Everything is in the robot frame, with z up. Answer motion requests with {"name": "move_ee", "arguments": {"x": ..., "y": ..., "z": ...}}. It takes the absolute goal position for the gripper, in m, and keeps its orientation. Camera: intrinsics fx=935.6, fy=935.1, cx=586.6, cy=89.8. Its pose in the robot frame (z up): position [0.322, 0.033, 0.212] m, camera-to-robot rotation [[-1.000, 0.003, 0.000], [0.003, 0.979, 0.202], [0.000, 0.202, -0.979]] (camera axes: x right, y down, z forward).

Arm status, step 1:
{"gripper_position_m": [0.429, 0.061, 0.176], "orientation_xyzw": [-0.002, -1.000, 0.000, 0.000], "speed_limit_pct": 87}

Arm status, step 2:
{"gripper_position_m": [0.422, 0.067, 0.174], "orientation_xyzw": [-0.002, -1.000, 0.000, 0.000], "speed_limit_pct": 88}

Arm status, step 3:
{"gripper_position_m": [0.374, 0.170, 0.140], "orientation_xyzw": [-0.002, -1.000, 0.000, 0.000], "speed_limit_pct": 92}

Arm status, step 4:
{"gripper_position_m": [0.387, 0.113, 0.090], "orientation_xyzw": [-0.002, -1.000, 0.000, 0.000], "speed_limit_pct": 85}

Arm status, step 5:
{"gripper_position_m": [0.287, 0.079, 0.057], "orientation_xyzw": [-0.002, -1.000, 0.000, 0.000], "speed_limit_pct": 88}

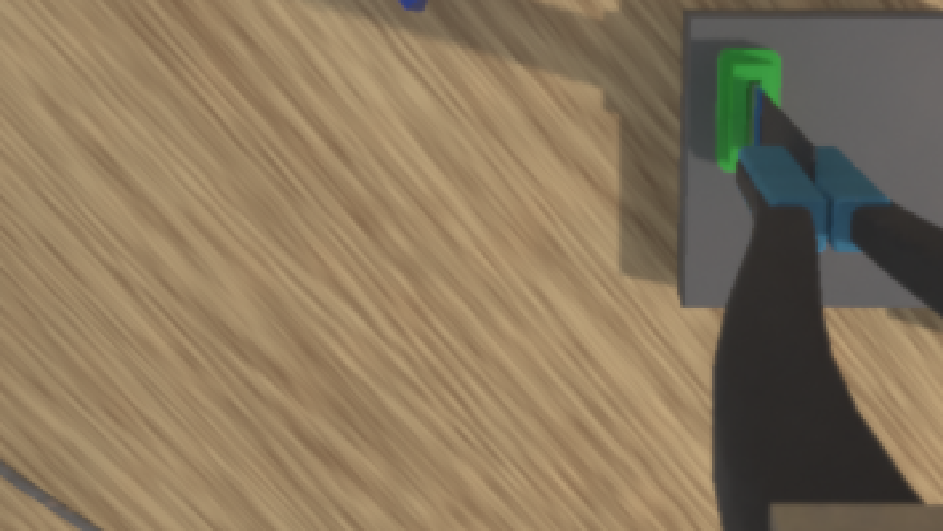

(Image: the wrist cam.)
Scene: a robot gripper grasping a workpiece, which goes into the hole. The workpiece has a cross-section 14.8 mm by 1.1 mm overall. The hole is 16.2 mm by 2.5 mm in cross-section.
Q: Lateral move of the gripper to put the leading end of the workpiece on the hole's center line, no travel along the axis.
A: {"name": "move_ee", "arguments": {"x": 0.287, "y": 0.079, "z": 0.057}}

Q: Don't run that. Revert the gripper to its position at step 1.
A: {"name": "move_ee", "arguments": {"x": 0.429, "y": 0.061, "z": 0.176}}

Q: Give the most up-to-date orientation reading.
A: [-0.002, -1.000, 0.000, 0.000]

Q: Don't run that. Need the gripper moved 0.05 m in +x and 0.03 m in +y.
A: {"name": "move_ee", "arguments": {"x": 0.337, "y": 0.109, "z": 0.057}}
